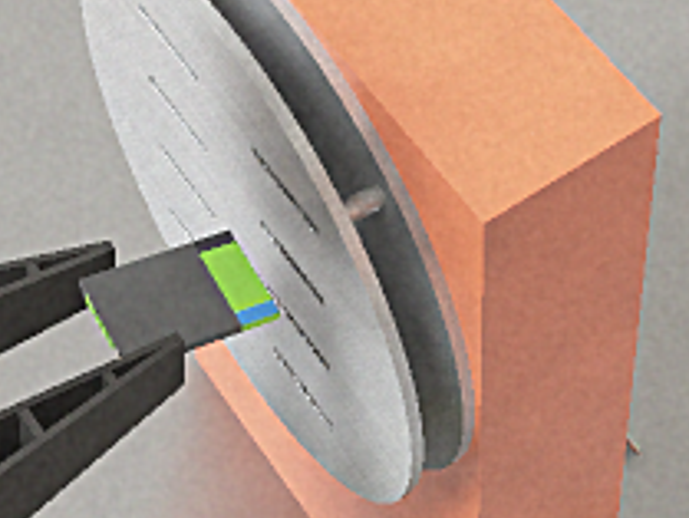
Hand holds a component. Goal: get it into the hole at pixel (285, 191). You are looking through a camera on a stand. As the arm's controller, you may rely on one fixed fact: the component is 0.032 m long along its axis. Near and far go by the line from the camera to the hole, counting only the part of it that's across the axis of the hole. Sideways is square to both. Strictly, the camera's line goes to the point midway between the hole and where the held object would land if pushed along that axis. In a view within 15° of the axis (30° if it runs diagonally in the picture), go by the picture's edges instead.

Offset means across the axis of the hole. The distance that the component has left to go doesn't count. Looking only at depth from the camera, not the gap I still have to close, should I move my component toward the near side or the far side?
Toward the near side.
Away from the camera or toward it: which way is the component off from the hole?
away
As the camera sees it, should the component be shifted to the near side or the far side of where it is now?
the near side
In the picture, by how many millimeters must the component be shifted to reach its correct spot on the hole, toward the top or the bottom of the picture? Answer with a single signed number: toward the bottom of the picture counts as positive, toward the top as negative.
-11 mm
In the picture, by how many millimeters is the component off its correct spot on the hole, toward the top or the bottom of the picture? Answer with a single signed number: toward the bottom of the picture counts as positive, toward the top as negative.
+11 mm
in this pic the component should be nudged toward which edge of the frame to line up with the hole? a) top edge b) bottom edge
a
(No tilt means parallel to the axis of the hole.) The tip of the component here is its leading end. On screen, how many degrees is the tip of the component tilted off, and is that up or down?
11°, down
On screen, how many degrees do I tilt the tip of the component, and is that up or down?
11°, up
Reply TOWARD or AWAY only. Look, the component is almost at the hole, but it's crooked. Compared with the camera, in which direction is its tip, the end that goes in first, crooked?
AWAY
